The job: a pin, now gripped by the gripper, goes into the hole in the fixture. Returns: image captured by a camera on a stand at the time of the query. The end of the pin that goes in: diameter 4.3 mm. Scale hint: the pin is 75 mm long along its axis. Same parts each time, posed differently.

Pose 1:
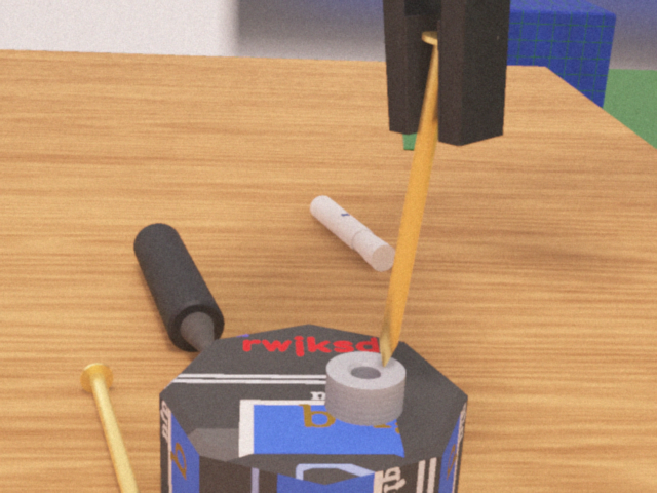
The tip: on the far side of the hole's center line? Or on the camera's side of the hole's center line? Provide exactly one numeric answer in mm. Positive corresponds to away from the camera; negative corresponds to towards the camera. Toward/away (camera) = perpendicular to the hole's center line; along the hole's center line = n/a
2
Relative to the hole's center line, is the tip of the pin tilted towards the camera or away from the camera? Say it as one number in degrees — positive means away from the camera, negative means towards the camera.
2

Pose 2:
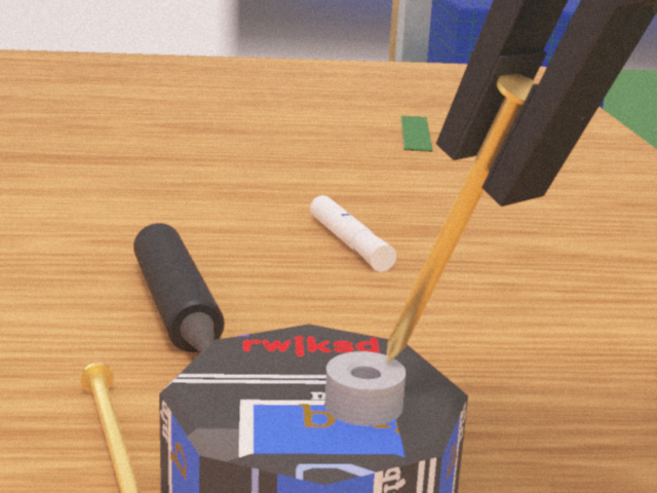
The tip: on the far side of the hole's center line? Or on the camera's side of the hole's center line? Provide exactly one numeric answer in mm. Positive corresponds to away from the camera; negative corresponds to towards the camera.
4
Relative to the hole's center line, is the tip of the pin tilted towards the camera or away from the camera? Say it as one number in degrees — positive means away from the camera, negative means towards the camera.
17

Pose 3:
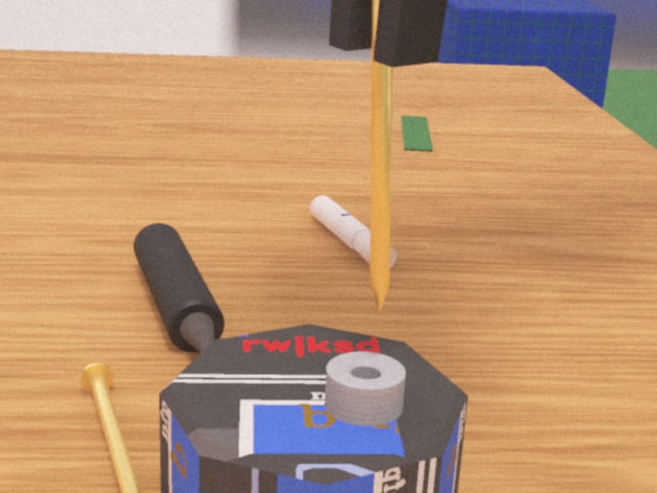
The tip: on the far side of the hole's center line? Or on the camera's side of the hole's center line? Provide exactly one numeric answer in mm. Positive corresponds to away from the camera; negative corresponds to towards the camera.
2
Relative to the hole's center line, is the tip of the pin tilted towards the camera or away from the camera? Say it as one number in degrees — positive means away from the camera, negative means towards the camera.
-3

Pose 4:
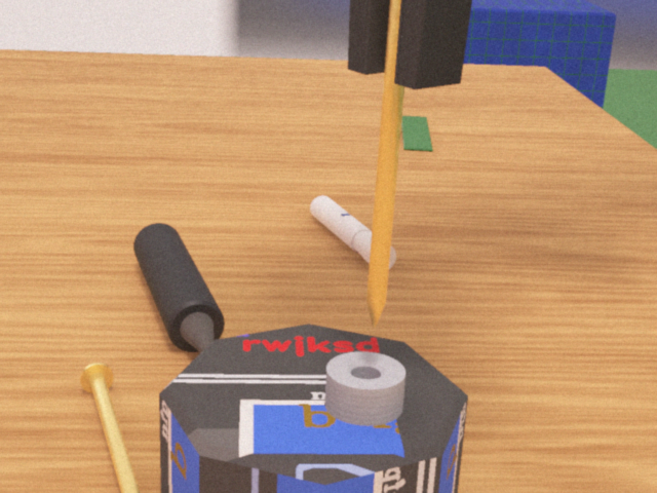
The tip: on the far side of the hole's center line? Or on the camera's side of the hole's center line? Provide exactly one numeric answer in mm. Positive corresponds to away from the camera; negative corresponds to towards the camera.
-1
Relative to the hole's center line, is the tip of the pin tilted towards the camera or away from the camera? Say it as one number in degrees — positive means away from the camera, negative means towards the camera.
0
